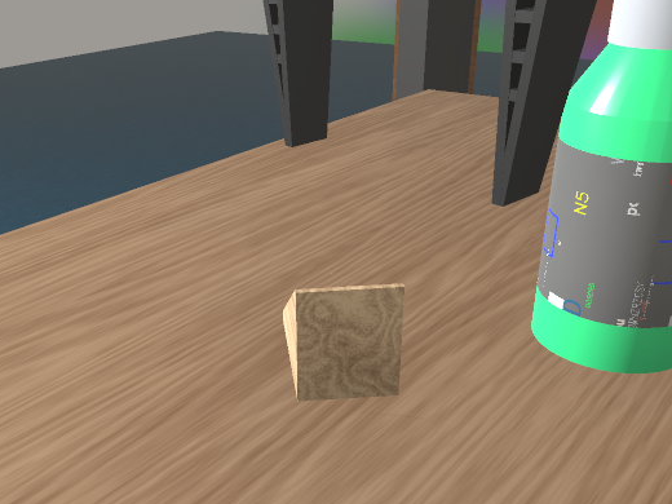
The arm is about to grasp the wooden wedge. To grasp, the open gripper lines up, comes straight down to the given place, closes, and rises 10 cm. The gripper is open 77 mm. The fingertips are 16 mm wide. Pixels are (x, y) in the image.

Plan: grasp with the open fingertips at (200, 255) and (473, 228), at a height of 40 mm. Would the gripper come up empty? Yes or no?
Yes
